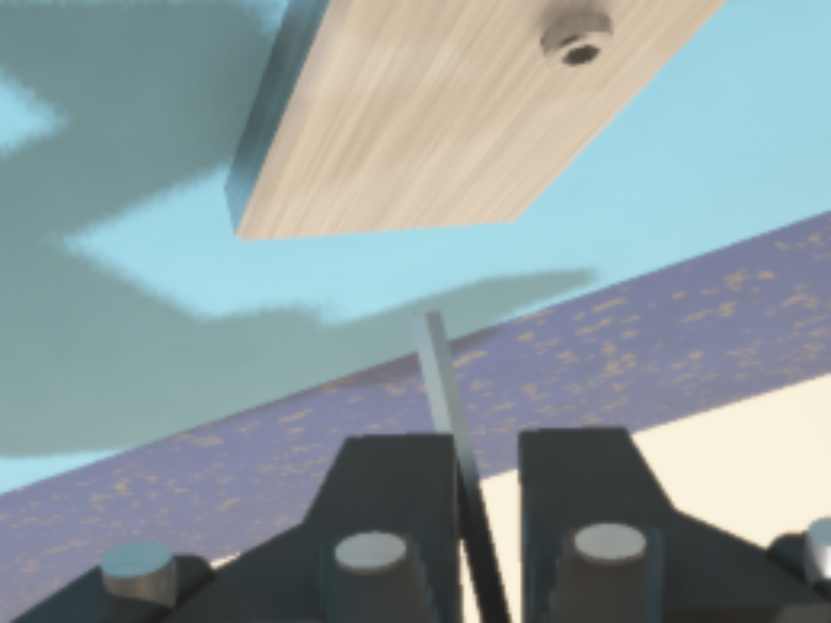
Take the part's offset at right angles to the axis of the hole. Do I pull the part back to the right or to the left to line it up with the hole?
right

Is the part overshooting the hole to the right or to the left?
left

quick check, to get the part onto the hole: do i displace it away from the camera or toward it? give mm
away from the camera, 7.8 mm

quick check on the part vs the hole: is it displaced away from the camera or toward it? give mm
toward the camera, 7.8 mm
